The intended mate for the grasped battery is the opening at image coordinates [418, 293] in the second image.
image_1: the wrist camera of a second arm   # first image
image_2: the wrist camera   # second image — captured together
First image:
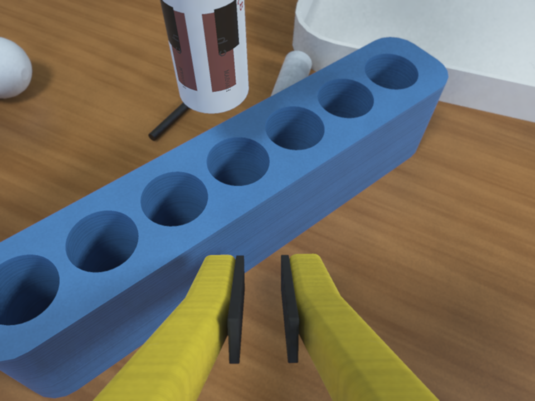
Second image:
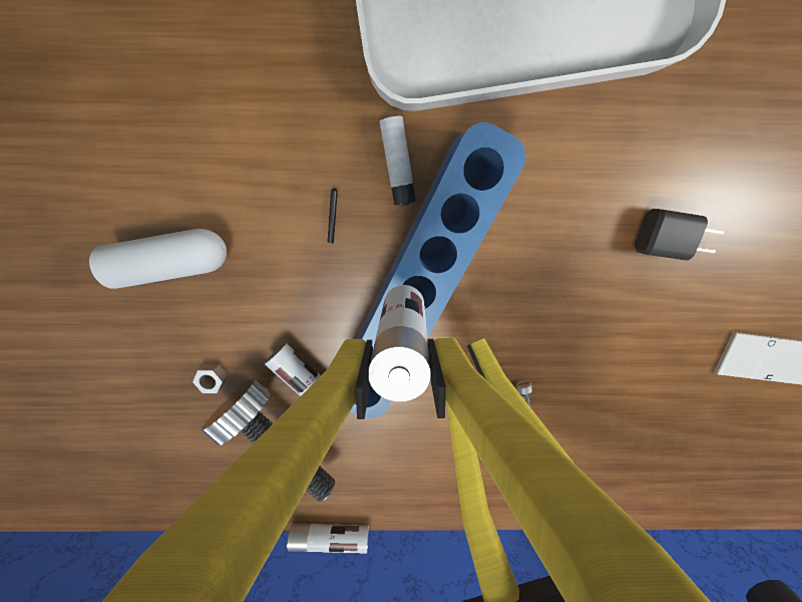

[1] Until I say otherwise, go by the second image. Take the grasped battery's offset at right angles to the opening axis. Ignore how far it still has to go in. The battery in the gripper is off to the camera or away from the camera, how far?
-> To the camera, 3 mm.

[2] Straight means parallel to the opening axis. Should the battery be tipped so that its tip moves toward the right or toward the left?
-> Its tip should move toward the left.

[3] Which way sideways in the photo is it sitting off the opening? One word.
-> left

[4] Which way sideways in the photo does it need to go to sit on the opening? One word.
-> right

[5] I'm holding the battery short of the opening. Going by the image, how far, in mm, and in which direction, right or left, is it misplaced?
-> 9 mm, left
